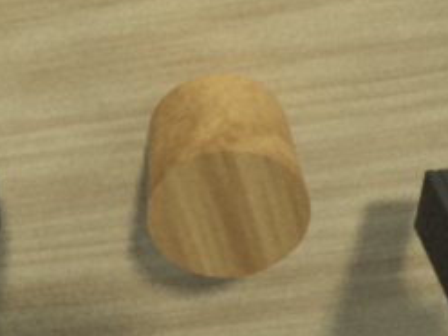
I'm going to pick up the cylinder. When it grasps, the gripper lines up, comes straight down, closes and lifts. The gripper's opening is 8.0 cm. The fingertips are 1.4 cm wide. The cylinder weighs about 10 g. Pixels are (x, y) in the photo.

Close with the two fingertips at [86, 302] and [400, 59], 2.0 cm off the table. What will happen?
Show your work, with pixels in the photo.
Way in: clear.
The fingers overlap it by 0.5 cm from their tips.
Width at the pads: 2.9 cm
Once gripped, the pads press on it head-on.
Weight: about 10 g
Center of mass: [223, 171], 0.0 cm horizontally from the middle of where it's gripped
The pads can hold that.
Answer: It's held firmly, and lifts cleanly.
